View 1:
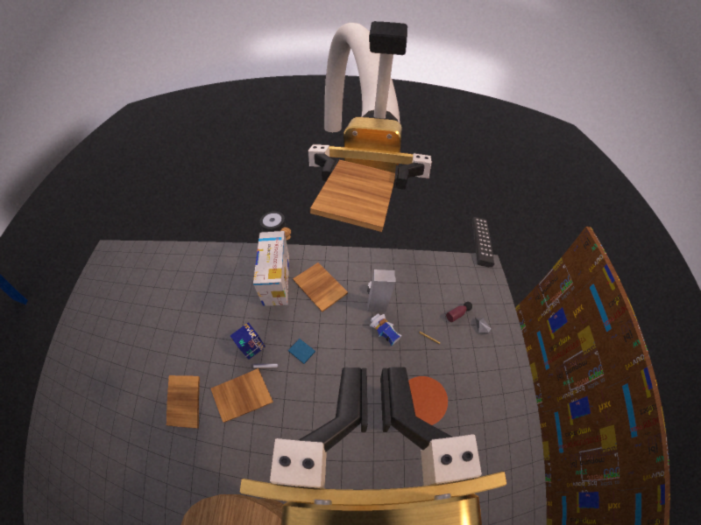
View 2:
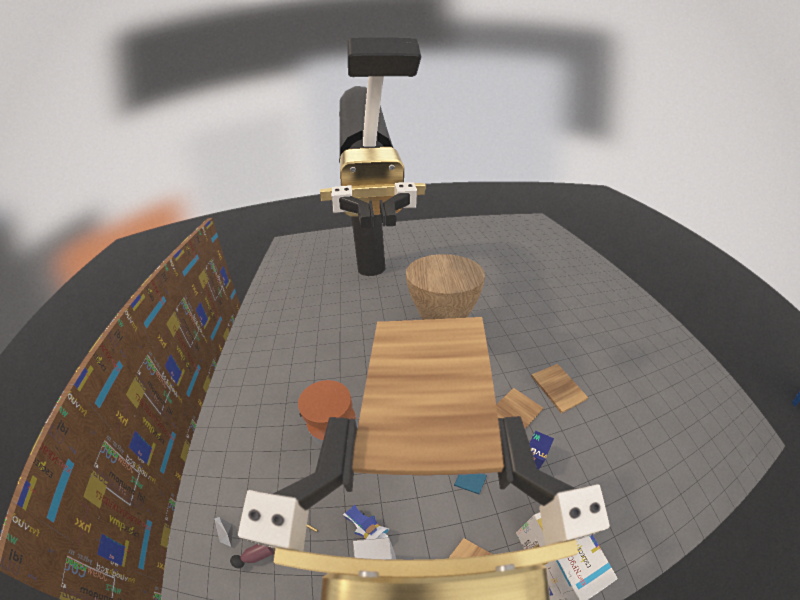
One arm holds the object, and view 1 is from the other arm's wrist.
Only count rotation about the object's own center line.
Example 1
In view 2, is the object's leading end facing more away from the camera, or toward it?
Away

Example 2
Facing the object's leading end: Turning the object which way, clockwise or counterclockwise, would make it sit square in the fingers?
Counterclockwise

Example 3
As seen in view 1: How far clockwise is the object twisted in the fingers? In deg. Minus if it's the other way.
7

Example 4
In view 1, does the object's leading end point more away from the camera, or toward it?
Toward

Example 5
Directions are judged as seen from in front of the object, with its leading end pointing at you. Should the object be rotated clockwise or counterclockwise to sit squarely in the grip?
Counterclockwise
